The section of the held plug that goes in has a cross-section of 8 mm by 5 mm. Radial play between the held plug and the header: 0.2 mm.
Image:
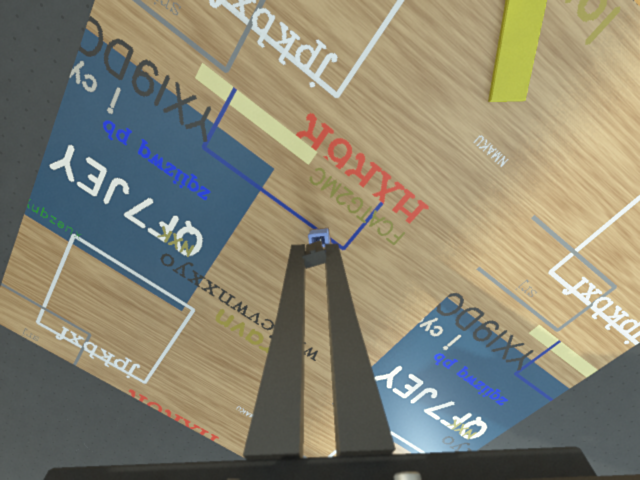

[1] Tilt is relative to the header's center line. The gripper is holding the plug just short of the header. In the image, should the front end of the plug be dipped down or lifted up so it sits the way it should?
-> up

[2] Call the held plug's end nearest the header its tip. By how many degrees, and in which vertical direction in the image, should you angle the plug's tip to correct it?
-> 3° up

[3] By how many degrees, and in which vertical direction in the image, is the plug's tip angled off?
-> 3° down

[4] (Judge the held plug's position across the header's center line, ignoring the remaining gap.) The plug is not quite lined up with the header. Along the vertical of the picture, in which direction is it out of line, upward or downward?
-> Upward

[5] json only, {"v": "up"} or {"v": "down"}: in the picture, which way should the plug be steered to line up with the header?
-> {"v": "down"}

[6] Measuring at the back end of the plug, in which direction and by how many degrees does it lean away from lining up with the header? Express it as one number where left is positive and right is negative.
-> -6°

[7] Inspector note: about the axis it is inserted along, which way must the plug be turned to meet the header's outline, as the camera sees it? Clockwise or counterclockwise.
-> clockwise

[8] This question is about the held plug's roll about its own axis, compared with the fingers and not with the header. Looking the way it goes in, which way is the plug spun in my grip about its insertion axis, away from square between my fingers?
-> Counterclockwise

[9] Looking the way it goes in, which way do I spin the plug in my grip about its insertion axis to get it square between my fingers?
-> Clockwise
